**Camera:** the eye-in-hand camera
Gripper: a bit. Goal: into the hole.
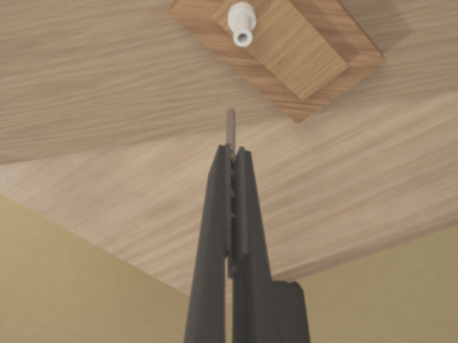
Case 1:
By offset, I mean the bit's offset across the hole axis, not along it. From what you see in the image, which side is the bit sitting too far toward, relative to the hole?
The left
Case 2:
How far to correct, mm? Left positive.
-5.0 mm
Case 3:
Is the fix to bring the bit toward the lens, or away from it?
Toward the lens, 20.8 mm.
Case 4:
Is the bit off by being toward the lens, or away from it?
Away from the lens, 20.8 mm.
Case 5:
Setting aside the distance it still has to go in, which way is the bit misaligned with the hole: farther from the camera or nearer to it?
Farther
